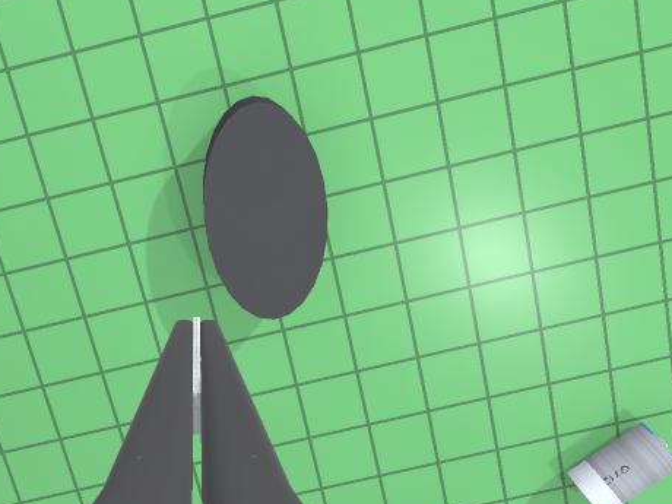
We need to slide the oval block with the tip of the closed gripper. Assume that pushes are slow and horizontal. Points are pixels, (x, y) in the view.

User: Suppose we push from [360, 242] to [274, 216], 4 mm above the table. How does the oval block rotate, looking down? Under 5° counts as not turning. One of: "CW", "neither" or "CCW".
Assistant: CW
